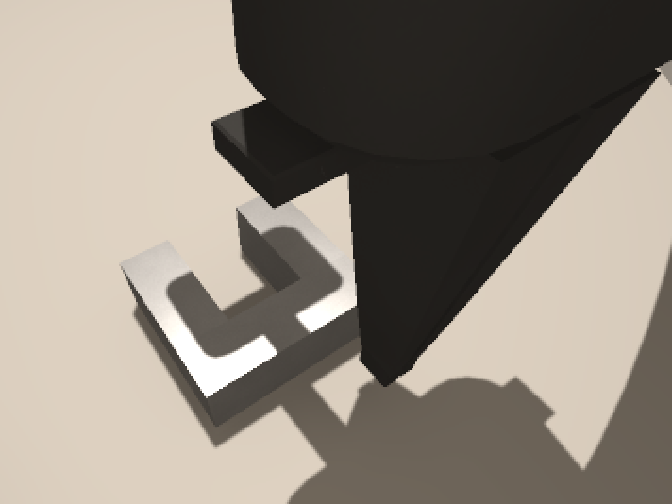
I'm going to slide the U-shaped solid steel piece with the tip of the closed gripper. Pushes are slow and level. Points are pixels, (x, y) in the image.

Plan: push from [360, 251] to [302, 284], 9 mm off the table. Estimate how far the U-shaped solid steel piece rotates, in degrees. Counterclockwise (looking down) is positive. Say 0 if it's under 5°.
0
